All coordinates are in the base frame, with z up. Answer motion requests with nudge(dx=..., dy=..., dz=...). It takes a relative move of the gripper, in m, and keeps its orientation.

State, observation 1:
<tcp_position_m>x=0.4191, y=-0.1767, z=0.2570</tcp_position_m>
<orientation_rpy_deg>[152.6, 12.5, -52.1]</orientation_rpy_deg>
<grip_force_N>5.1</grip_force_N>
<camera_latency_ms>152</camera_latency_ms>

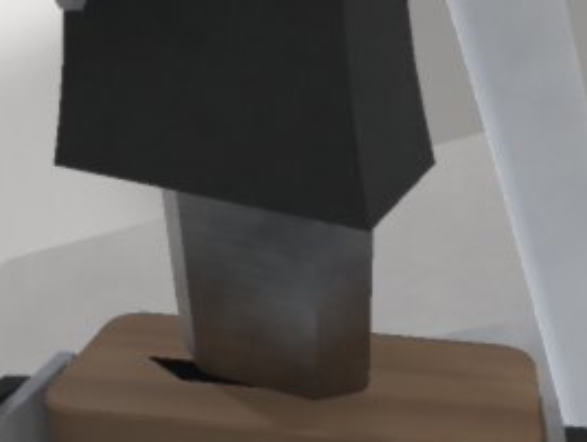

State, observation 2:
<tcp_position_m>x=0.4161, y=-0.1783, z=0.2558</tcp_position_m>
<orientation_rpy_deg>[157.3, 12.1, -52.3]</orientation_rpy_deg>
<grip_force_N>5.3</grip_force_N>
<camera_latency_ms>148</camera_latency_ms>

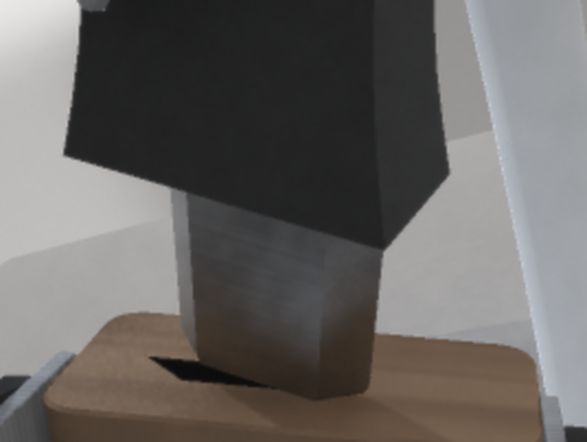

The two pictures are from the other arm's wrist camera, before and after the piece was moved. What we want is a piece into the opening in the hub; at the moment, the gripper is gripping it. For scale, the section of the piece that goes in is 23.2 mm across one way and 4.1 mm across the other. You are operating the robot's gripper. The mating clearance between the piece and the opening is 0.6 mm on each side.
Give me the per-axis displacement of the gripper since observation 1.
x=-0.0030, y=-0.0016, z=-0.0012
